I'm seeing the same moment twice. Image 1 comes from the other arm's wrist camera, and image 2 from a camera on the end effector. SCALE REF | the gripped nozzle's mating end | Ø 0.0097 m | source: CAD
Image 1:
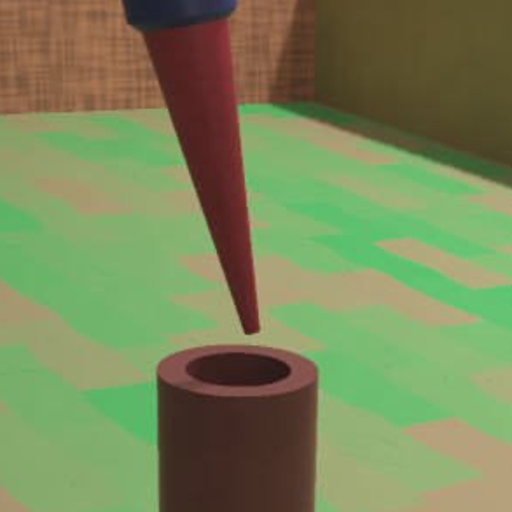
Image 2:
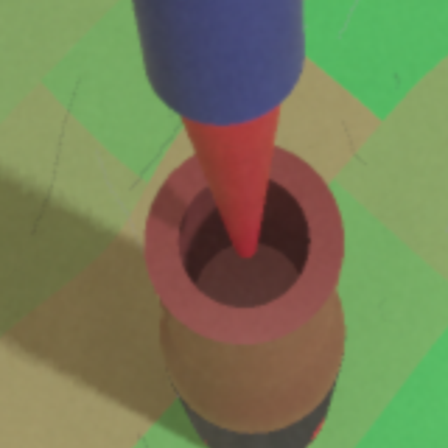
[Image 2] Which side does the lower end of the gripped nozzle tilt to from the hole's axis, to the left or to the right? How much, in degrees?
Right, 1.7°
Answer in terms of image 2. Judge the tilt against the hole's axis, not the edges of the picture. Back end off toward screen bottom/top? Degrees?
Toward screen top, 12.6°
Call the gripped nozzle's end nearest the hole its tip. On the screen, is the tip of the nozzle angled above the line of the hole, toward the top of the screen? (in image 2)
No
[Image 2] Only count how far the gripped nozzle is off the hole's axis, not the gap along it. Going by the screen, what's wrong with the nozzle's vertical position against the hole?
It's low
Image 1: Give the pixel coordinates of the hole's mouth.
[238, 369]
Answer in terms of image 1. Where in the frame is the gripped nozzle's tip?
[252, 332]
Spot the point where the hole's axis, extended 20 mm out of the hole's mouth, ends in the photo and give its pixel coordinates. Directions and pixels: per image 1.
[239, 204]
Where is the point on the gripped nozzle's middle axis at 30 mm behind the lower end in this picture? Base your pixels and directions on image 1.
[196, 76]
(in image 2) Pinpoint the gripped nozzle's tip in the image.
[245, 247]
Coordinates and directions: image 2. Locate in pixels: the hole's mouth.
[244, 240]
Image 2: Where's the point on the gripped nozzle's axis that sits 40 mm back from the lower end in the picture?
[221, 30]
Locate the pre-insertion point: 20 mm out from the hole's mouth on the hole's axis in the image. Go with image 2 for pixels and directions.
[240, 195]
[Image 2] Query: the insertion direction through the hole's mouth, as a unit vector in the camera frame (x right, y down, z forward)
[0.01, 0.42, 0.91]
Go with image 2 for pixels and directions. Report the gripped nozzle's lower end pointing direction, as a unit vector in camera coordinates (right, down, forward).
[0.04, 0.61, 0.79]
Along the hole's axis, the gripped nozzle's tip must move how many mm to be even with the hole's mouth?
4.8 mm
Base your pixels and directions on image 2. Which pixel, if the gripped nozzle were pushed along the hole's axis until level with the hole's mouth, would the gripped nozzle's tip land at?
[246, 257]
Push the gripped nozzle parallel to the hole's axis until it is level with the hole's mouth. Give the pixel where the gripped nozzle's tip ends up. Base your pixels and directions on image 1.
[251, 370]
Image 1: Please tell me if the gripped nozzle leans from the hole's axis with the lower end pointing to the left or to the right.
Right
